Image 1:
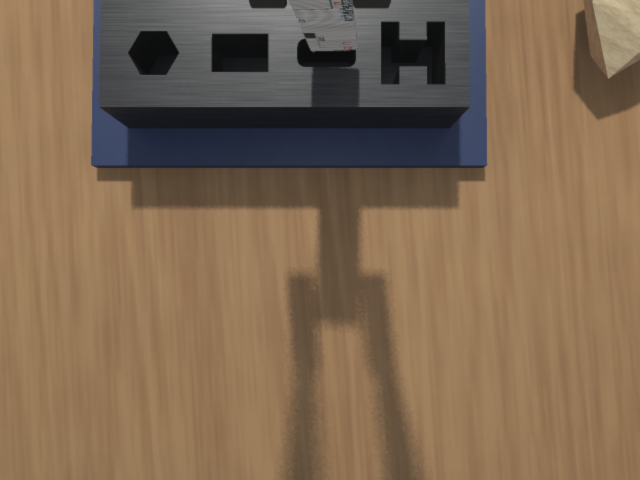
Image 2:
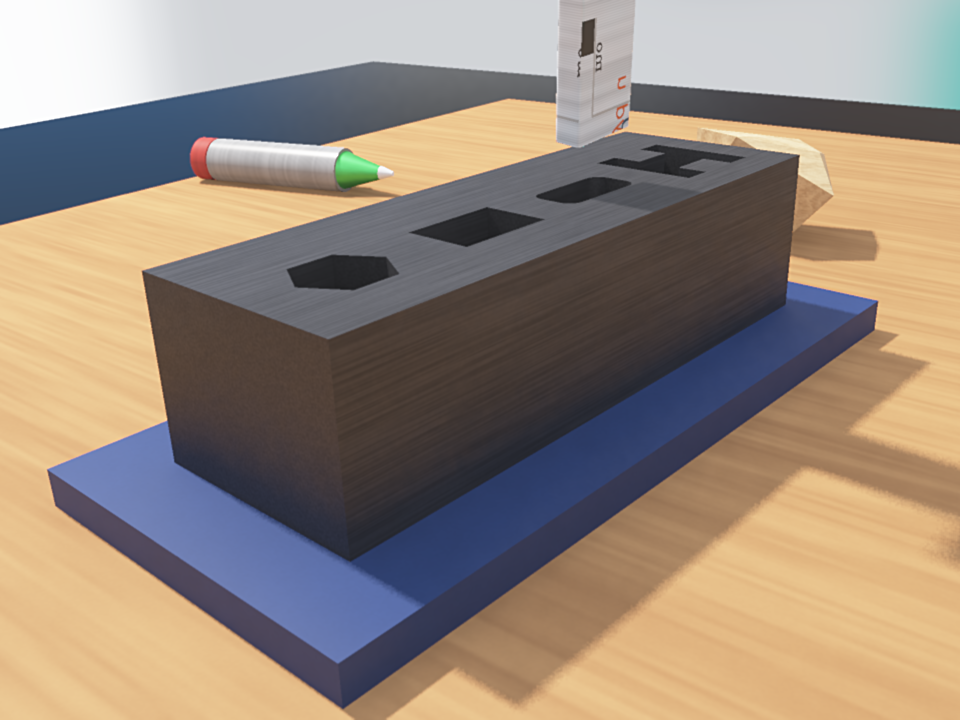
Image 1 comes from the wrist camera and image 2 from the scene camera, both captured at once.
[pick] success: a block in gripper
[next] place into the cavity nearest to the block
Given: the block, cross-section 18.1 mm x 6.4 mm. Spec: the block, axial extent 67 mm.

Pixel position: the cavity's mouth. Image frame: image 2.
(584, 189)
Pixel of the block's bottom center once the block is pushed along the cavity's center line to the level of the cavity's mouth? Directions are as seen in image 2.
(591, 186)
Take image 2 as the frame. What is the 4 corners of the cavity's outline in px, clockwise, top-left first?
(529, 196), (595, 175), (637, 182), (572, 205)
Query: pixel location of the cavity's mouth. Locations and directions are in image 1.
(326, 52)
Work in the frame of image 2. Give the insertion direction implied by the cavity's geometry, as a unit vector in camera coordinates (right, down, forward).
[0.03, 0.92, 0.40]
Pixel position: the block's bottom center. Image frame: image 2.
(592, 133)
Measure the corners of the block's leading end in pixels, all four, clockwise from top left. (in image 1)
(310, 34), (358, 32), (358, 50), (310, 51)
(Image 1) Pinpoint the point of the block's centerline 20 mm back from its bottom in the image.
(330, 27)
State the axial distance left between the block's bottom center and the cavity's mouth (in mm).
11.4
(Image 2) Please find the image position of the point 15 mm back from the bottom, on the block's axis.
(595, 62)
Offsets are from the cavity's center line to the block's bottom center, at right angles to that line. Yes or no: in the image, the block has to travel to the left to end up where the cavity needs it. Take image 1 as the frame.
Yes
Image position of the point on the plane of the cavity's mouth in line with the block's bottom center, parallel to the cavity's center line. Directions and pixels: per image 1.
(333, 52)
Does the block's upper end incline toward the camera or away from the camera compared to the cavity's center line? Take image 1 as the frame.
Toward
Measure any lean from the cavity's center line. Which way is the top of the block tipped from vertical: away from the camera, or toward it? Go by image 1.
toward
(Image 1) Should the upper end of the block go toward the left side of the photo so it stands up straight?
No
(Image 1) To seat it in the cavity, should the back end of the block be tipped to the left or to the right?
right
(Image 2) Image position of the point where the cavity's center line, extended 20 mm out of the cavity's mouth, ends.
(585, 94)
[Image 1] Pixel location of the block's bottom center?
(334, 42)
